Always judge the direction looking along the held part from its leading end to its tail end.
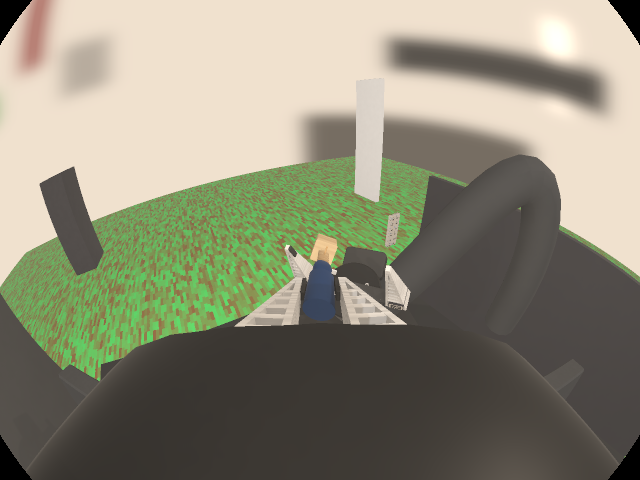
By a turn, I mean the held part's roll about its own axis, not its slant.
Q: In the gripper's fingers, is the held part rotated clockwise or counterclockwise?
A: Counterclockwise
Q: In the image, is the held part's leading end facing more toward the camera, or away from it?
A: Away
